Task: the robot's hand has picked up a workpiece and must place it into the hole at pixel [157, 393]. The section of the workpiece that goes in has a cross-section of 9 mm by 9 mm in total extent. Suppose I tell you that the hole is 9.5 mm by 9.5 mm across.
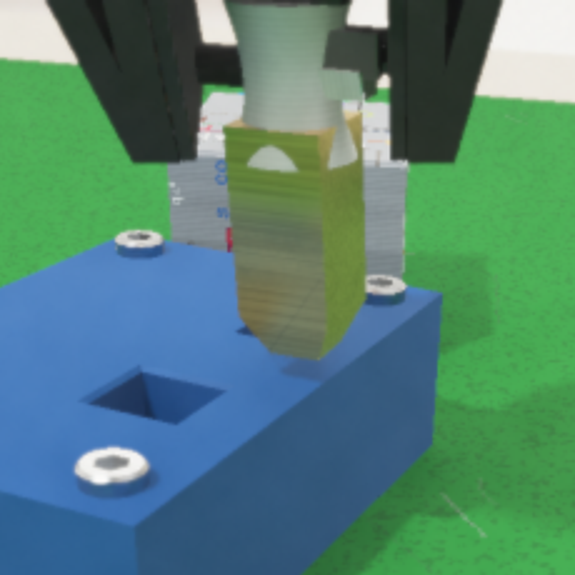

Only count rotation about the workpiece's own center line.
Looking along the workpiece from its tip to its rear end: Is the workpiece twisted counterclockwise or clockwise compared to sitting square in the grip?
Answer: Counterclockwise
